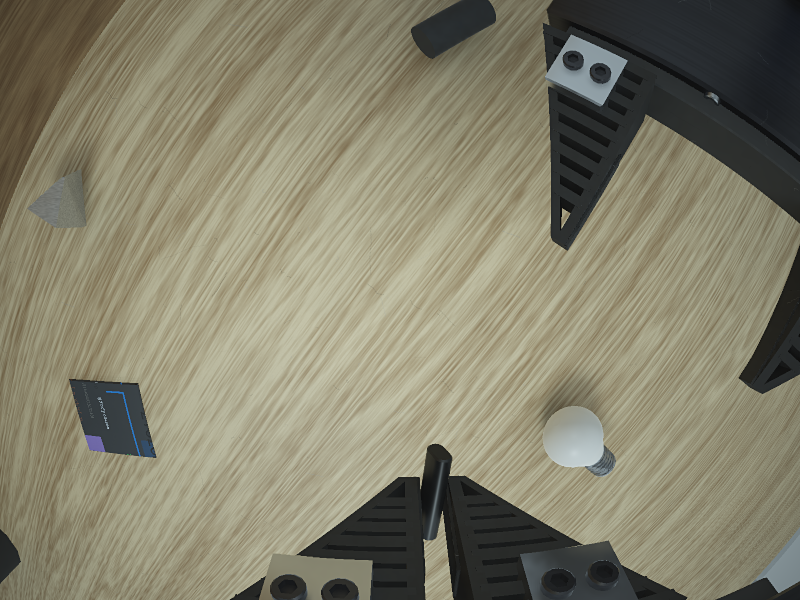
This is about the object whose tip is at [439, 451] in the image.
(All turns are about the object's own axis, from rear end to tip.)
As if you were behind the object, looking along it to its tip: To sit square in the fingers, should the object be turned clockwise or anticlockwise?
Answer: Anticlockwise
